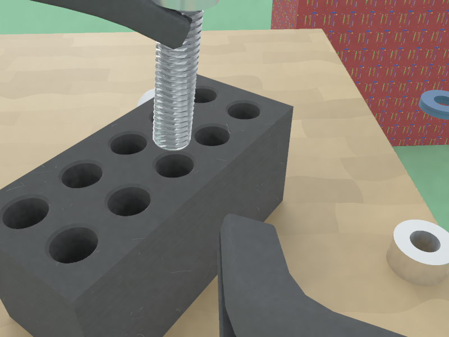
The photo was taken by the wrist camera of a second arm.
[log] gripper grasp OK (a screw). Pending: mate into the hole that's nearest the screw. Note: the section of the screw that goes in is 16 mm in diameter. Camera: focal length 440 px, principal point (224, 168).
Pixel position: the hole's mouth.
(174, 163)
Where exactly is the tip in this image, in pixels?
(171, 139)
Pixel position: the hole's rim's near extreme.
(175, 175)
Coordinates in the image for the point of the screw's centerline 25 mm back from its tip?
(175, 89)
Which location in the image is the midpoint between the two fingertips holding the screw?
(186, 24)
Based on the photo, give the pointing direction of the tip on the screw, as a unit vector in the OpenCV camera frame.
[-0.13, 0.73, 0.67]
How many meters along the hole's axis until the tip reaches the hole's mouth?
0.0146 m
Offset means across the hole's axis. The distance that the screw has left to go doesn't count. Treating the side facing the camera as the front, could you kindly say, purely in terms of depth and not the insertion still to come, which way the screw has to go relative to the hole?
Toward the back
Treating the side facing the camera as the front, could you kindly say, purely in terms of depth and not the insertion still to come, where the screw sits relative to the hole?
In front of it
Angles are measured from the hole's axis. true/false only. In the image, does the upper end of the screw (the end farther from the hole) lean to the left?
false
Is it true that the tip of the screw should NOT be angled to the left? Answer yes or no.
yes
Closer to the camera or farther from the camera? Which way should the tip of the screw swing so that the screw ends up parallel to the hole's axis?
closer
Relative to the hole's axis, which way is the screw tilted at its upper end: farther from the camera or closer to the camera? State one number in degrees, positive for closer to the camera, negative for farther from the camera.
5
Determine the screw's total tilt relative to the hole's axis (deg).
9
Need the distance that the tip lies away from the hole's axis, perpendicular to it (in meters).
0.0022
